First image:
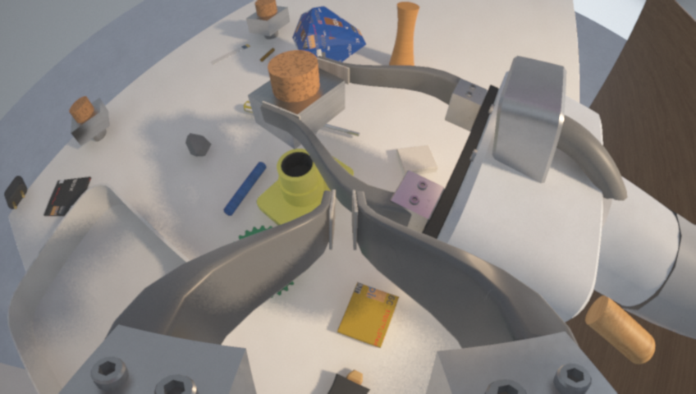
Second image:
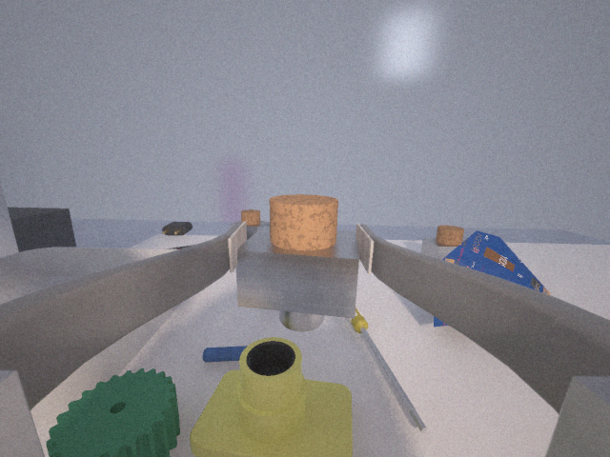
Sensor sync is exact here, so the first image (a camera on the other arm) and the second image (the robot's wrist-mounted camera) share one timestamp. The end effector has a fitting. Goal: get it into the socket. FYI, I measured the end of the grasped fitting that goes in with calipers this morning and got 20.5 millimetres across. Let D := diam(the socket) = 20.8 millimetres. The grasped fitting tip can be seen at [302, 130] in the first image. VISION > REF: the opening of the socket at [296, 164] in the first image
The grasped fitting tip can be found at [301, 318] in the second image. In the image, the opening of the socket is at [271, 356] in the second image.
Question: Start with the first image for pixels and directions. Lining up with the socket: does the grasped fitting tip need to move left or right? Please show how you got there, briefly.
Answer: Bottom at [302, 130], socket at [296, 164]
Gap along the axis ≈ 19.5 mm
Pushed straight in, it lands at [306, 149]
Its miss has a component of 12.1 px right
Scale that way ≈ 1.42 px/mm
Offset = 12.1 / 1.42 = 8.5 mm
=> left
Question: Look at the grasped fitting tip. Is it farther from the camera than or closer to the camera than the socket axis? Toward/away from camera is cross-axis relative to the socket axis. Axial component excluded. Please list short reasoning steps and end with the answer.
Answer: The first image: bottom at [302, 130], socket at [296, 164]
The second image: bottom at [301, 318], socket at [271, 356]
Let g be the gap along the axis, d the offset away from the first image's camera, and s the offset to the right in the first image
s ≈ 8.6 mm
In the first image it looks 20.8 mm out along the axis: 0.64 g + 0.77 d - 0.02 s = 20.8
In the second image it looks 14.1 mm across the axis (right is positive): 0.79 d + 0.61 s = 14.1
Solving: g = 19.3 mm, d = 11.2 mm
=> farther
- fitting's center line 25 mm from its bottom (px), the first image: [298, 102]
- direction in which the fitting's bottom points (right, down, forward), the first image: [0.00, 0.53, 0.85]
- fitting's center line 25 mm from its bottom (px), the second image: [302, 267]
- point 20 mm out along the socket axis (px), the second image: [270, 319]
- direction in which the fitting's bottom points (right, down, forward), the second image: [-0.02, 0.97, 0.26]
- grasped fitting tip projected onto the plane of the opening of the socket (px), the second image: [300, 354]
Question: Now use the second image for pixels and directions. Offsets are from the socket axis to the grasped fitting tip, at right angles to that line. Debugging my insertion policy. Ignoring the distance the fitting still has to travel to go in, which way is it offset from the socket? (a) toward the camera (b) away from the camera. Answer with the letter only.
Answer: b
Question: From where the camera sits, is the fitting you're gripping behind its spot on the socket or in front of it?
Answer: Behind
